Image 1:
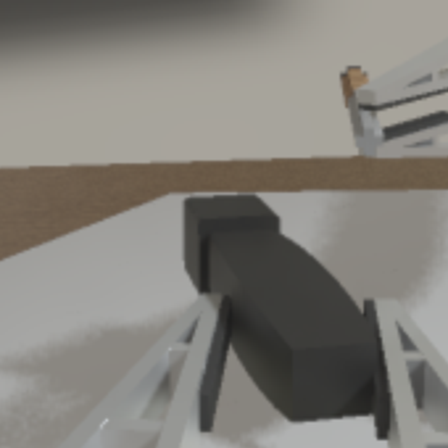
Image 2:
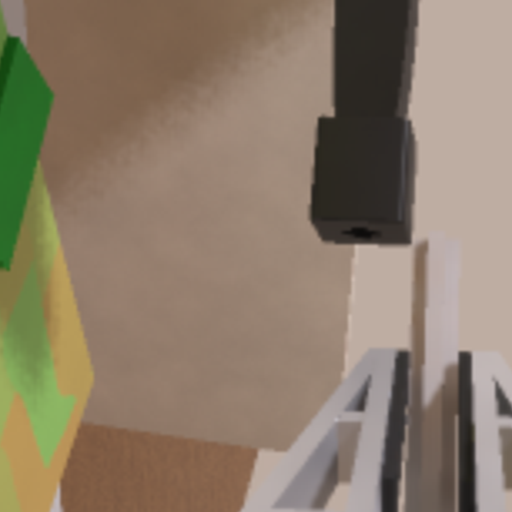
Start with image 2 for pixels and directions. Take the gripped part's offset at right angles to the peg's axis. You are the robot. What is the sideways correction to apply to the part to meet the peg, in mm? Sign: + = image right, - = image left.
+11.1 mm

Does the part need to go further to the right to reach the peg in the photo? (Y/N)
Y

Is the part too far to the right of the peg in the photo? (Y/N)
N

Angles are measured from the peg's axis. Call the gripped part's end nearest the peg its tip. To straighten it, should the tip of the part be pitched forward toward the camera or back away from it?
The tip should be pitched forward toward the camera.

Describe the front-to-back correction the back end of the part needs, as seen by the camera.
Leaning away from the camera

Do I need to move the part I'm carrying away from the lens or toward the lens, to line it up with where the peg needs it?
I need to move it toward the lens.
